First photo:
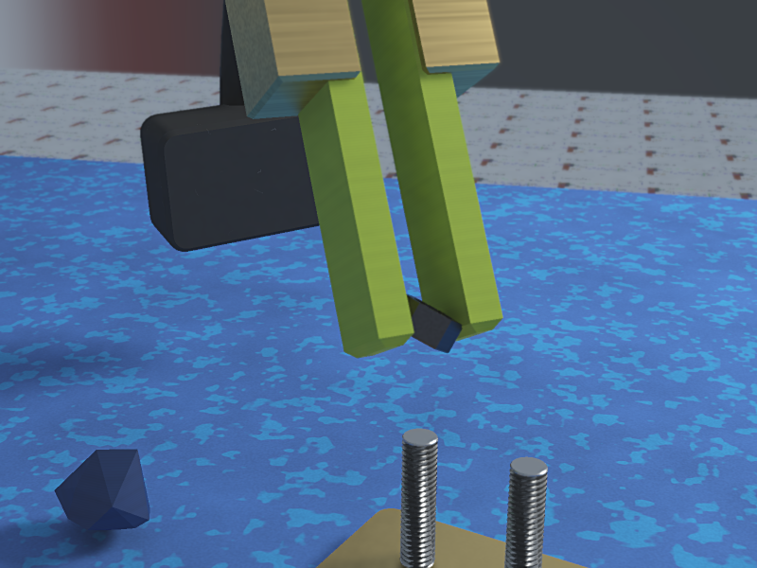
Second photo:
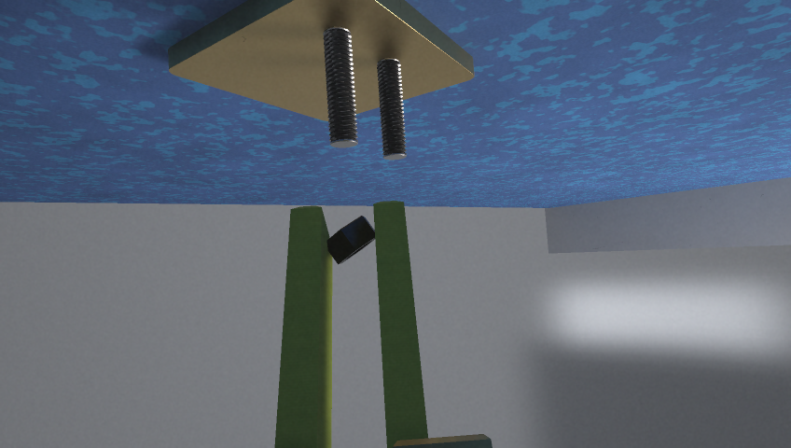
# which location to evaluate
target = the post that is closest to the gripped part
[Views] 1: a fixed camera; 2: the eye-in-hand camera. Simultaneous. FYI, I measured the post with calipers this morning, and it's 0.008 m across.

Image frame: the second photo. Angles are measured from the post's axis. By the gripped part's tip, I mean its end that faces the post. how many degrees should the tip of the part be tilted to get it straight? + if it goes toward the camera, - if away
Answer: +4°
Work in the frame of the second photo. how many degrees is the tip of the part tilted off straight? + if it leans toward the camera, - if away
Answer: -4°
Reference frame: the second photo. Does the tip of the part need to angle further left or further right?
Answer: Further right
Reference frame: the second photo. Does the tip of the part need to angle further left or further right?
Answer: Further right
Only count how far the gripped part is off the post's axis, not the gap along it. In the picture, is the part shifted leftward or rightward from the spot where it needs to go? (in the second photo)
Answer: It's shifted leftward.
